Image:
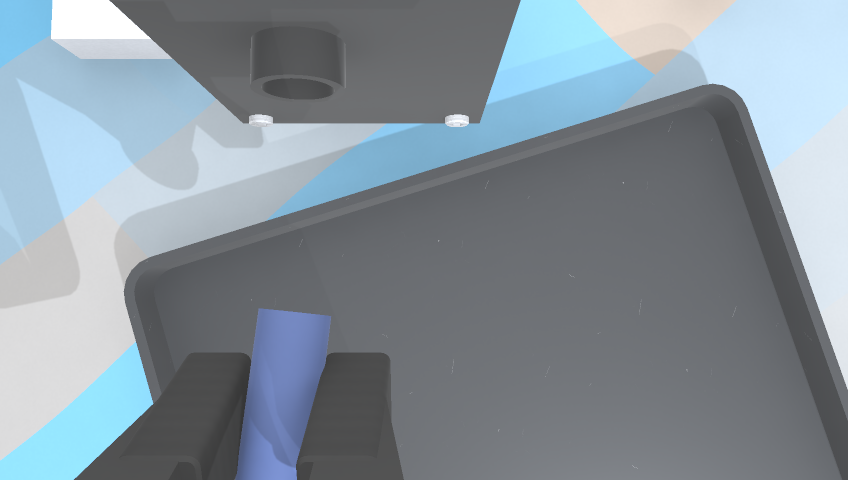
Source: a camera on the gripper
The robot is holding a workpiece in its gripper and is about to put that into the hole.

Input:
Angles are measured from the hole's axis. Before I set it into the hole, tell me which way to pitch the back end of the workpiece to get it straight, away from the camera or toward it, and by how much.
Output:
Away from the camera by 2°

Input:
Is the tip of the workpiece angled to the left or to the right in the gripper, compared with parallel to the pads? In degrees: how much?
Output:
right, 6 degrees

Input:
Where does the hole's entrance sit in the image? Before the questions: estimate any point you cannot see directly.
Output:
[298, 89]

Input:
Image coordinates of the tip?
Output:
[295, 312]

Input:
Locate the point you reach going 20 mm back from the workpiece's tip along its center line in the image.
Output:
[277, 446]

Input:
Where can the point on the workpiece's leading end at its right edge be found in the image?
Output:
[331, 316]

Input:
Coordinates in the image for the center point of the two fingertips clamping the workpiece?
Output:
[290, 390]

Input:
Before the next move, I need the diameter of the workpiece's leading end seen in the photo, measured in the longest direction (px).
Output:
73 px

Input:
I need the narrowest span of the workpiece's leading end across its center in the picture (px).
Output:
1 px

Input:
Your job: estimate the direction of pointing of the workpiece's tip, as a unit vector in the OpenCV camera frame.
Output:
[0.10, -0.99, 0.13]

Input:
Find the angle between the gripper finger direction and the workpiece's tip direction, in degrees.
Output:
63 degrees

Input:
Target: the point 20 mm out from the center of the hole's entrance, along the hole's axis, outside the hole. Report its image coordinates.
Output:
[296, 216]

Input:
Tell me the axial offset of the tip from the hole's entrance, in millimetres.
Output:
34.9 mm

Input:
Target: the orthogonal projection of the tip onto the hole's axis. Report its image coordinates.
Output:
[295, 312]

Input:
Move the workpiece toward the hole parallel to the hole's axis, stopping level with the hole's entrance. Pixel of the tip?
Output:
[298, 89]
